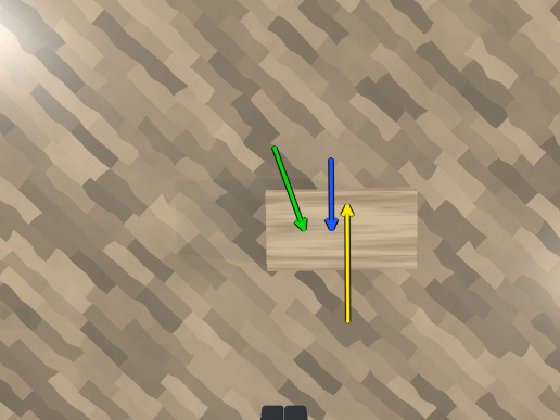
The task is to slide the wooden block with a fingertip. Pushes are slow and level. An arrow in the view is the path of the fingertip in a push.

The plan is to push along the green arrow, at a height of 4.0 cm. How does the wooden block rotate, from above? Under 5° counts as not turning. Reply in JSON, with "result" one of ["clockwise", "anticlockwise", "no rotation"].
{"result": "anticlockwise"}
